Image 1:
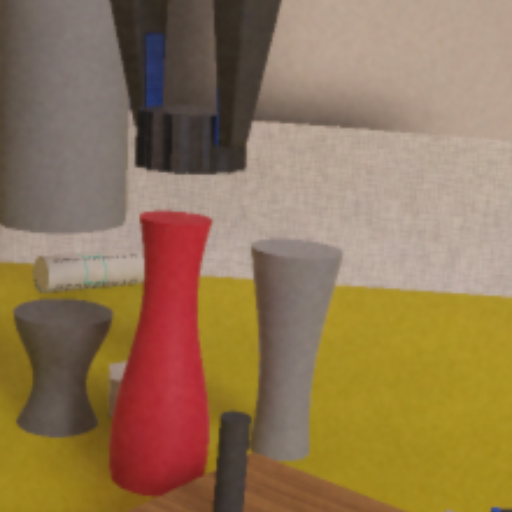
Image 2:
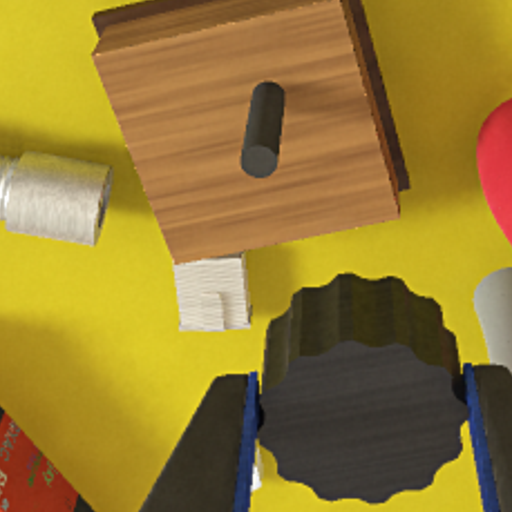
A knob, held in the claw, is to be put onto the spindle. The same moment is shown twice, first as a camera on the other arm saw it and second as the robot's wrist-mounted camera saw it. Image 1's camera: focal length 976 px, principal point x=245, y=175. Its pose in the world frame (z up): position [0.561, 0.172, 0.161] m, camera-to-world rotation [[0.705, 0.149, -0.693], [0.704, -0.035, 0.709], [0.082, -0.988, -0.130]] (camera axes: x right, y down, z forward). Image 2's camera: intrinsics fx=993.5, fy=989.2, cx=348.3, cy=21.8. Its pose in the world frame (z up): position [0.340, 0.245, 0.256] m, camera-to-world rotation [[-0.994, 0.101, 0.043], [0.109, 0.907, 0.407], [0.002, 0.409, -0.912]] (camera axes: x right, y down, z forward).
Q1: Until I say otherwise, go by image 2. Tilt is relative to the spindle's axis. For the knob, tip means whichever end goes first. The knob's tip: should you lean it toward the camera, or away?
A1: toward
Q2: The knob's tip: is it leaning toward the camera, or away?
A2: away
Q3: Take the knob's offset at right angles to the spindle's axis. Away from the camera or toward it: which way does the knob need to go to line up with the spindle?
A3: away
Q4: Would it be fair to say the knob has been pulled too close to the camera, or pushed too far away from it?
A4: pulled
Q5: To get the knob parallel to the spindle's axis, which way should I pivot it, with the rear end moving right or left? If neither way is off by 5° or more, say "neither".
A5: neither
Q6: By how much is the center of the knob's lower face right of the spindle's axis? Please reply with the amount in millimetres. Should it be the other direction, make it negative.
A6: 22.4
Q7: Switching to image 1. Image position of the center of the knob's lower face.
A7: x=190, y=166
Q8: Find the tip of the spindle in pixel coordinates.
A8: x=235, y=417
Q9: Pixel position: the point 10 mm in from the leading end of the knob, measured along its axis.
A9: x=191, y=132
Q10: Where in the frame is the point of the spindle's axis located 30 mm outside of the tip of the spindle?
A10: x=244, y=316
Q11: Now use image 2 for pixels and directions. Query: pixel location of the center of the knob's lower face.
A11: x=359, y=352
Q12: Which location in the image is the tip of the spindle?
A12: x=258, y=162
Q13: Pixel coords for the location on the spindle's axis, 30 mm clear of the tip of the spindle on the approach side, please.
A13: x=247, y=239
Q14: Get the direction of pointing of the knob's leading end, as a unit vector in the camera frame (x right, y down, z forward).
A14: [-0.02, -0.37, 0.93]
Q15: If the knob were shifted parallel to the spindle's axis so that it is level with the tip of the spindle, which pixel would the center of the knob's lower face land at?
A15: x=356, y=139
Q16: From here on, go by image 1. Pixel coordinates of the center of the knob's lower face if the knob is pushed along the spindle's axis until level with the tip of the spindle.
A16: x=173, y=394
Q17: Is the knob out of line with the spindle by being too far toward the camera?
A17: No
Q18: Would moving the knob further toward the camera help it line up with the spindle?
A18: Yes
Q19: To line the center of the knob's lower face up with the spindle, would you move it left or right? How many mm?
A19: 18.8 mm right
